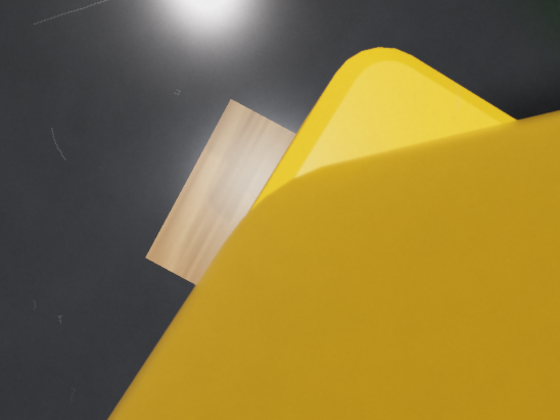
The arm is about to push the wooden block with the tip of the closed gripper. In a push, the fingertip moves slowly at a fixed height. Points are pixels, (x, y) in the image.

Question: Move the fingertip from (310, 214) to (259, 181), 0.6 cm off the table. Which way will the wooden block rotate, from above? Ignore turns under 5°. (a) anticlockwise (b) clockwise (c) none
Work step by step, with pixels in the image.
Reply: In the image, it goes mostly left.
The center of mass is at (229, 197).
The push's line passes above the center of mass.
Pushing left, above the center of mass, turns it counterclockwise.
Answer: a
